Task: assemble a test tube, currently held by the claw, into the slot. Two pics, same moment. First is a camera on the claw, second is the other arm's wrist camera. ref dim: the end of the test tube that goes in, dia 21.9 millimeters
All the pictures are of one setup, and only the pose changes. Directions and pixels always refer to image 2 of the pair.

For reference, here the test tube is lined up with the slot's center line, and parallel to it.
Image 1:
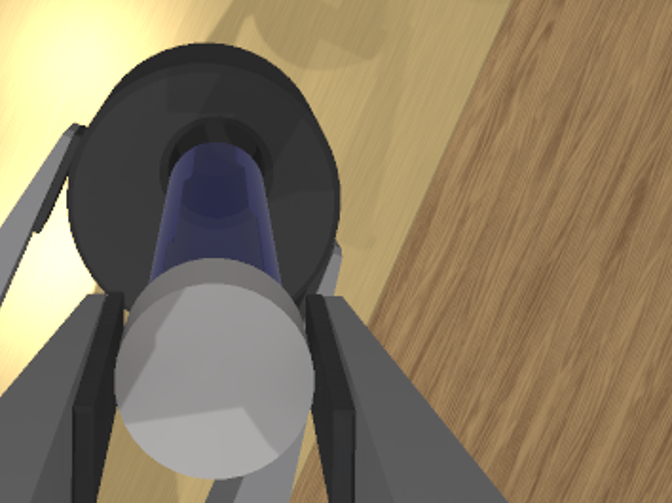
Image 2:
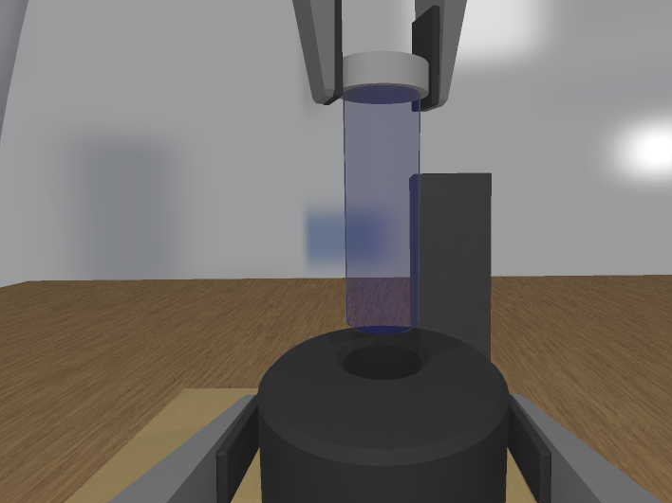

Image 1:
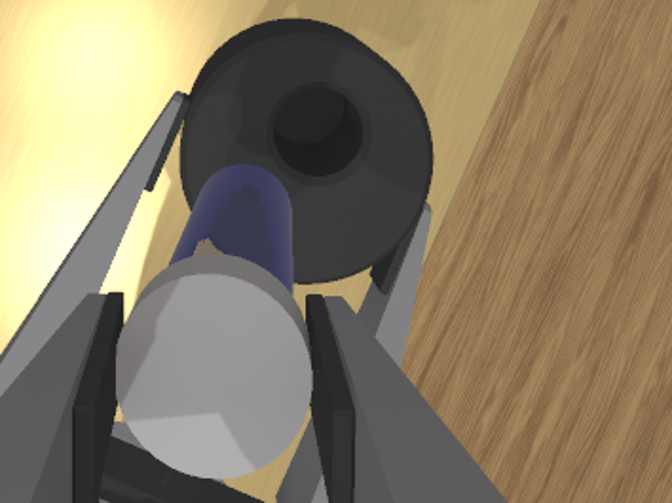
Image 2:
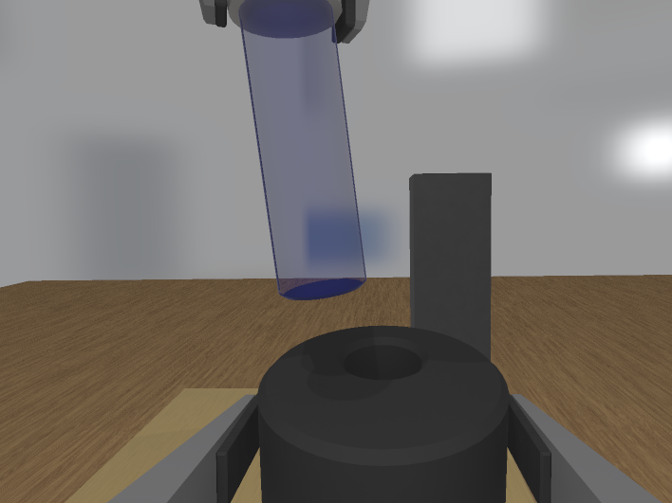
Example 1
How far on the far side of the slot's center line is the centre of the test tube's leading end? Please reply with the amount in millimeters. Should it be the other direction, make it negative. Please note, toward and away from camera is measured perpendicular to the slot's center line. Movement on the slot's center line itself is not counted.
-17

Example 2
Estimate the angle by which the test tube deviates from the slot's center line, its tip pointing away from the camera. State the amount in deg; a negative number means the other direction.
-3
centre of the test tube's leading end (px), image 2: (323, 288)
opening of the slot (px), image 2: (382, 355)
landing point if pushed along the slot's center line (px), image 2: (325, 388)
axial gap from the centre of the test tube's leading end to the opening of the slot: 26 mm

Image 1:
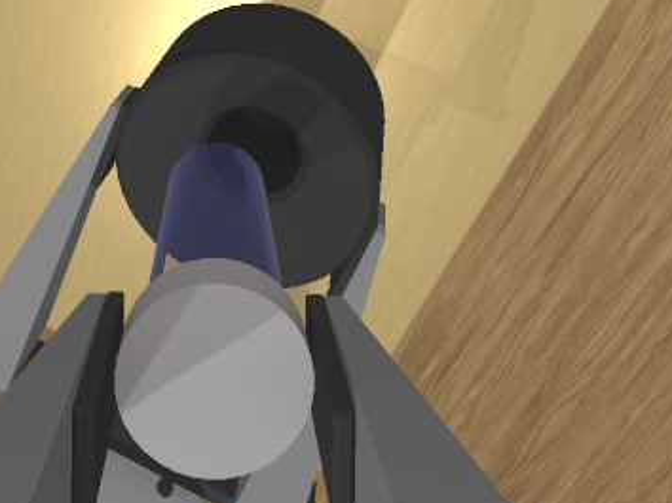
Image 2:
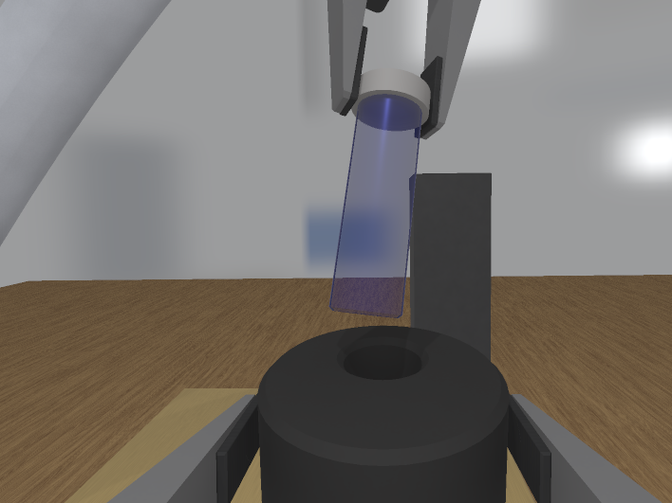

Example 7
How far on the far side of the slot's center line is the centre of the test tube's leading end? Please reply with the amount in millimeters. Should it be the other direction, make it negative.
-2

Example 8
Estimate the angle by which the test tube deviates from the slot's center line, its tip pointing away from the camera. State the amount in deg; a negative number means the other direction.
-20
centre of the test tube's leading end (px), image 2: (365, 314)
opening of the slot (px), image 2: (382, 355)
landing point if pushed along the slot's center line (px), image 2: (365, 359)
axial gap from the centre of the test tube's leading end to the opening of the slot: 14 mm
